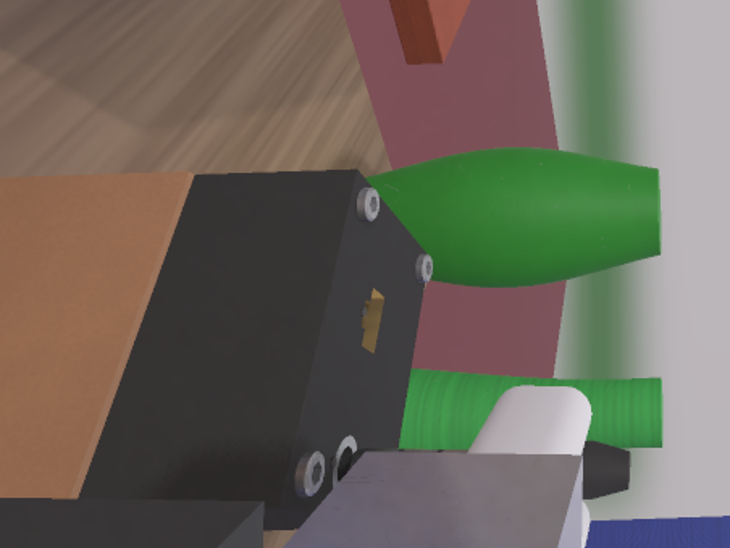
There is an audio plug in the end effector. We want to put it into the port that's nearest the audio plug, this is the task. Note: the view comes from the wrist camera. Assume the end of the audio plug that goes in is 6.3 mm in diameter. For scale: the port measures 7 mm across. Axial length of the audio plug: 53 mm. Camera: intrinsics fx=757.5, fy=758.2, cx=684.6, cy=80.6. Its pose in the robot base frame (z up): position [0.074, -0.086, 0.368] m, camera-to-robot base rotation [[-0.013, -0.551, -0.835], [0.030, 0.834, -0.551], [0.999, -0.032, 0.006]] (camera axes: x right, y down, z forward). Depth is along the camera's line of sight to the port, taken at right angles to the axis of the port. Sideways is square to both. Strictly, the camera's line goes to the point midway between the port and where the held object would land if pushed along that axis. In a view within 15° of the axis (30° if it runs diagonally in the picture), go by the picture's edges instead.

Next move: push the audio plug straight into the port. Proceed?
No. Swing the audio plug's rear end 3 deg up in the image, pivoting on its tip. Then push it straight in.

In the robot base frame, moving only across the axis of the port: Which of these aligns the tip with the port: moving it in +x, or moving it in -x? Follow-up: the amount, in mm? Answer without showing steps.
0.1 mm -x

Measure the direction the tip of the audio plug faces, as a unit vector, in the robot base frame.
[0.02, -0.04, -1.00]

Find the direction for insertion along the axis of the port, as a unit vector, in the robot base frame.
[0.00, 0.00, -1.00]
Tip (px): x=351, y=466
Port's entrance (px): x=345, y=466
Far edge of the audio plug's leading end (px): x=355, y=466
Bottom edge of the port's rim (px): x=342, y=486
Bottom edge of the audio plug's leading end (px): x=349, y=479
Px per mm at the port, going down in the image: 5.9
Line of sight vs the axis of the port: 68 deg
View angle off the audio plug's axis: 69 deg
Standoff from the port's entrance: 1.2 mm
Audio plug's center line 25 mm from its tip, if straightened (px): x=481, y=461
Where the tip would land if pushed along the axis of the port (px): x=345, y=466
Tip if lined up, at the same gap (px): x=351, y=466
